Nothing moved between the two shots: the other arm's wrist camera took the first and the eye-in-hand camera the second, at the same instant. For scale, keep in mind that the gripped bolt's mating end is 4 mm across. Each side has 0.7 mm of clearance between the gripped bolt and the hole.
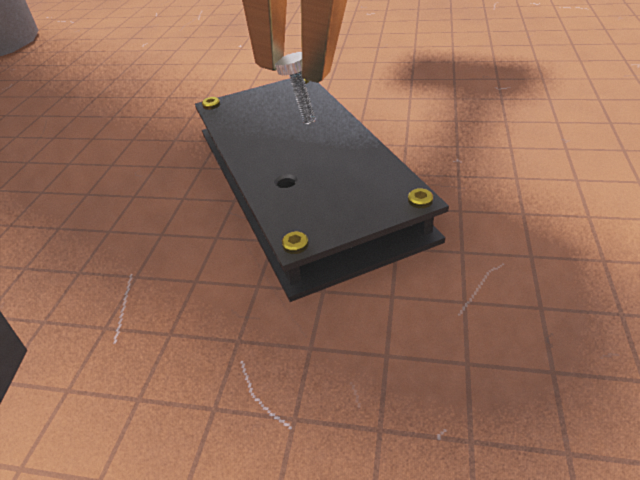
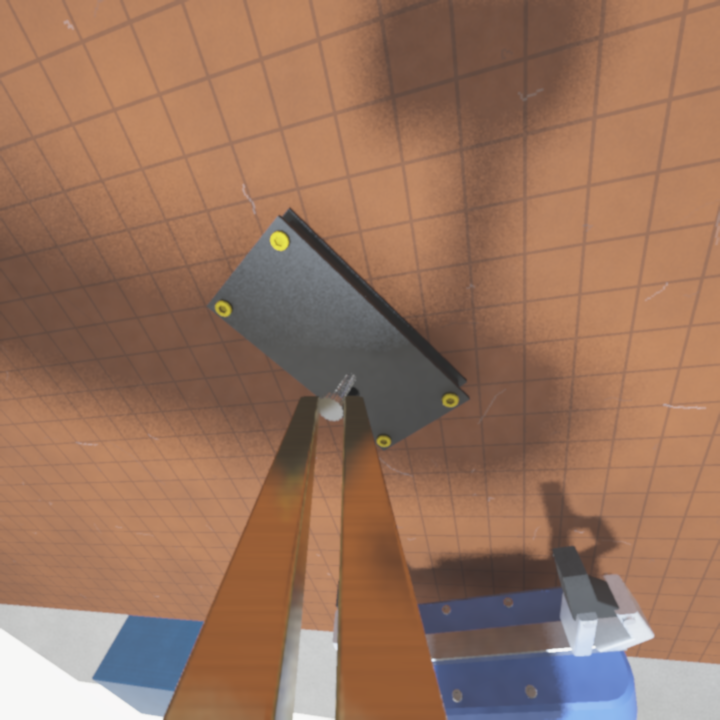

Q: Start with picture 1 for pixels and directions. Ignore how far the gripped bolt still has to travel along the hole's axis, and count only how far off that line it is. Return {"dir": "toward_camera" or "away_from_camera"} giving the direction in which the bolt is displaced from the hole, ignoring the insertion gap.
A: {"dir": "away_from_camera"}
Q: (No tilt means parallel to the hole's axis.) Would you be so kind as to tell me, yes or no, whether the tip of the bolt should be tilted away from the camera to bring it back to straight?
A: Yes
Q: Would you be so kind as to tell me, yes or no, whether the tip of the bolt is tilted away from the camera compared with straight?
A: No
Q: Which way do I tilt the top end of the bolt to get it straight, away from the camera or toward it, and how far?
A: Toward the camera, 7 degrees
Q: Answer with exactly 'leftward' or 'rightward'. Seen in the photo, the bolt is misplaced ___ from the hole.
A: rightward
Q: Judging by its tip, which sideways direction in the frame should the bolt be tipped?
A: Left
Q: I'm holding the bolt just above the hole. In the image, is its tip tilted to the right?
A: Yes
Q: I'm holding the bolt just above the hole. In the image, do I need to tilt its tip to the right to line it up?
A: No
